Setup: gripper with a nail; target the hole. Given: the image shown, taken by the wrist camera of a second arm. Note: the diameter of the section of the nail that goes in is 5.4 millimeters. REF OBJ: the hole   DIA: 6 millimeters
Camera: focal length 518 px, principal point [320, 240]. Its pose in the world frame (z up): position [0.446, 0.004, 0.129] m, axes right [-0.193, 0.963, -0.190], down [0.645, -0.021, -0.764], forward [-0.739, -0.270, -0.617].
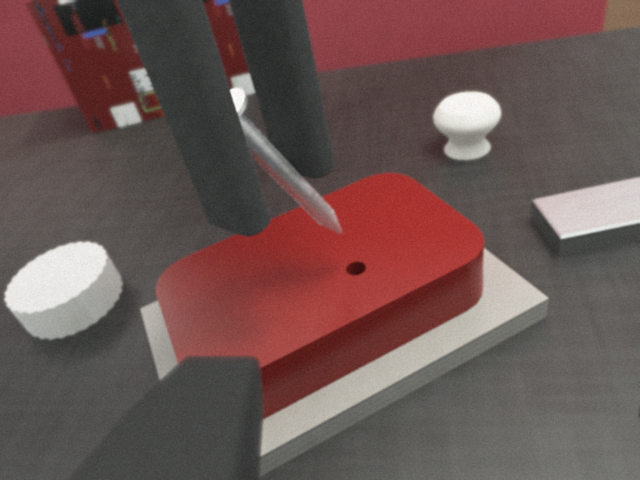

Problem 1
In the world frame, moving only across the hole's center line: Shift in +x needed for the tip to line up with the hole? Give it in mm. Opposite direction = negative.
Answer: 1.2
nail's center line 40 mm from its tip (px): [252, 140]

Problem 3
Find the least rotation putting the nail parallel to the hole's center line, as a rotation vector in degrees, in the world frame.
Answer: [-19, -16, 0]

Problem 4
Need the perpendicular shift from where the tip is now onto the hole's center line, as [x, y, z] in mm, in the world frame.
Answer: [1.2, 2.5, 0.0]
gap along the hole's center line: 12.6 mm
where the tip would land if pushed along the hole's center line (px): [348, 265]

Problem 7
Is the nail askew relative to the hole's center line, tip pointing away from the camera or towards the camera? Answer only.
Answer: away

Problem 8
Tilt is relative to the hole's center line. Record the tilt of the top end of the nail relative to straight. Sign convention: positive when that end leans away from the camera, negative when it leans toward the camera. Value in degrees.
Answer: -10.9°

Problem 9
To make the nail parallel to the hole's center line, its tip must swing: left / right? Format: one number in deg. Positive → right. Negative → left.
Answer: -22.3

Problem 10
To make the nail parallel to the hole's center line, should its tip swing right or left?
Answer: left

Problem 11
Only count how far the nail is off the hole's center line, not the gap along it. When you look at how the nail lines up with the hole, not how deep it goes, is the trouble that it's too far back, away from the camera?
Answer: Yes

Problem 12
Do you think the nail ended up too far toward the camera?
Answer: No
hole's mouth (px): [355, 268]
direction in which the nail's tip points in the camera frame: [0.53, 0.51, 0.68]
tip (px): [341, 232]
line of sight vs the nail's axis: 46.2 degrees
